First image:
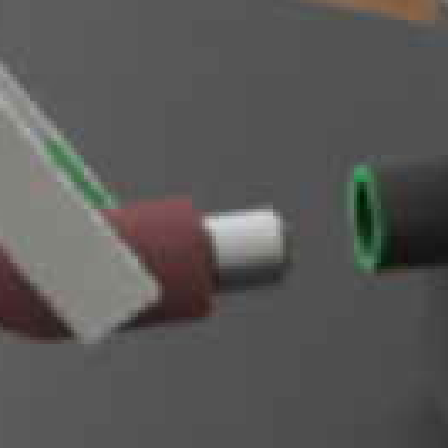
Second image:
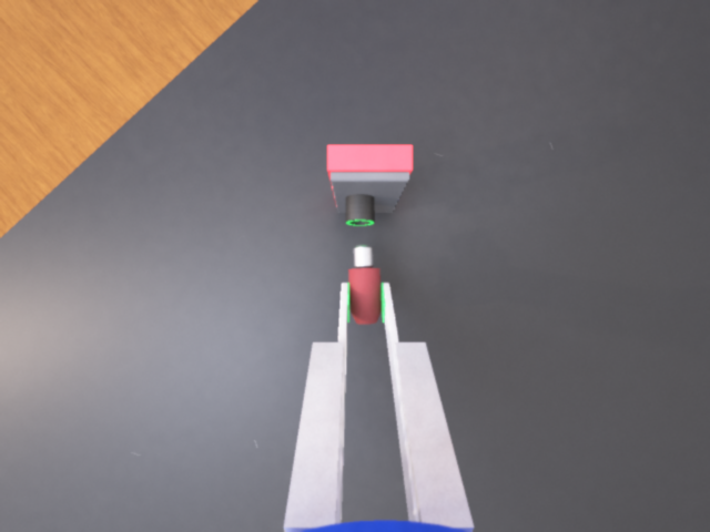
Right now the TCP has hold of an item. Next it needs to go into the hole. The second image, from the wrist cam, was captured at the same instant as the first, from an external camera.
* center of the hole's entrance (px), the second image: (360, 222)
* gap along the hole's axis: 13 mm
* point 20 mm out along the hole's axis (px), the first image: (240, 229)
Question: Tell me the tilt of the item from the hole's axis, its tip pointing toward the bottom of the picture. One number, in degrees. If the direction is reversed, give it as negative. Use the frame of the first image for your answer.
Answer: -3
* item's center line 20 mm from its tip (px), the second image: (364, 278)
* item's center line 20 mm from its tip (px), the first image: (159, 263)
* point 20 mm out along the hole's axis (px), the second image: (360, 256)
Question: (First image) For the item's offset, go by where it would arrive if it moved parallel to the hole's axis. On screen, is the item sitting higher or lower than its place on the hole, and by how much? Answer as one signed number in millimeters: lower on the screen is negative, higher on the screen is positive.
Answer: -3 mm
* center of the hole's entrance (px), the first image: (364, 218)
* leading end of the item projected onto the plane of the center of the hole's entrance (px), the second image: (363, 223)
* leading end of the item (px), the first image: (284, 246)
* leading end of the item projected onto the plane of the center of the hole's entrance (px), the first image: (367, 238)
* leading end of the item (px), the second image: (363, 245)
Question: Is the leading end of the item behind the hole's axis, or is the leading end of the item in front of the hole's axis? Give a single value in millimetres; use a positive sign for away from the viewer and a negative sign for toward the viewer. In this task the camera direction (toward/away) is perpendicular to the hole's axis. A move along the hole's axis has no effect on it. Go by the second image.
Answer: 3
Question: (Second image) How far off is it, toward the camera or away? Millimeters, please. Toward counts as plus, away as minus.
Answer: -3 mm
